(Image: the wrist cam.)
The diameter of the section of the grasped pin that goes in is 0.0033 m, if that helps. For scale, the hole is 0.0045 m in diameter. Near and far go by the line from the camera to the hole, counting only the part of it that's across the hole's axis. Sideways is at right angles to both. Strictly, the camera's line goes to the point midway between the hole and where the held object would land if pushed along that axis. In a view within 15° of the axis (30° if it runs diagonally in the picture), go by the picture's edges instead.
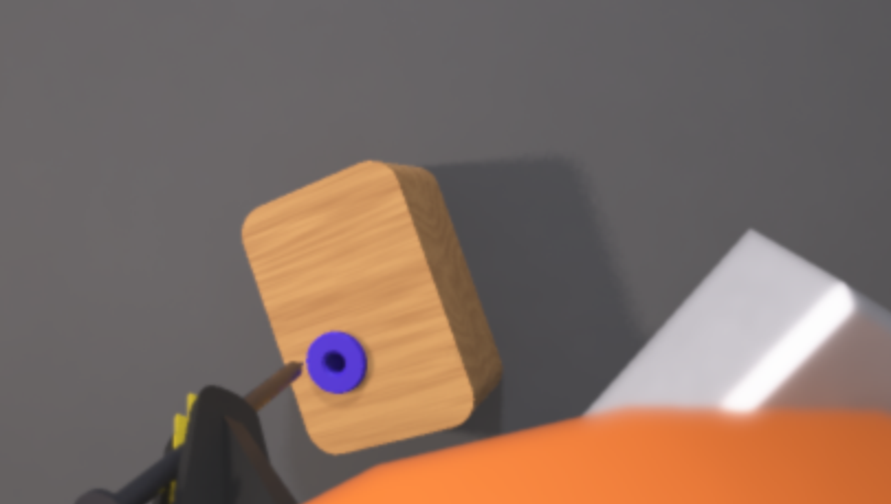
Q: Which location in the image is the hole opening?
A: x=334, y=363
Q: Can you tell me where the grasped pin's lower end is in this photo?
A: x=302, y=363
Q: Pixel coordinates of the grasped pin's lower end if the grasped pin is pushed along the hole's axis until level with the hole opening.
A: x=342, y=345
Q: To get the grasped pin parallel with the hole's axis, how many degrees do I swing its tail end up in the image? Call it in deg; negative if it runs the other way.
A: 6
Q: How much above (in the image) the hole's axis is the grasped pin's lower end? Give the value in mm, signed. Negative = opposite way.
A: 2.8
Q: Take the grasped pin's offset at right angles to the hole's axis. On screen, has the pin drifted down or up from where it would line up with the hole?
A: Up
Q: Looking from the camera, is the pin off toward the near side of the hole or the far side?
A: Near side
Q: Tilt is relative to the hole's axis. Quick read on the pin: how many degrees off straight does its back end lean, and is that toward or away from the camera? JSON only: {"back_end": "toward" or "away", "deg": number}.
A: {"back_end": "toward", "deg": 3}
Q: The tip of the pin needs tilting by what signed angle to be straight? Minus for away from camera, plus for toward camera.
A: +3°
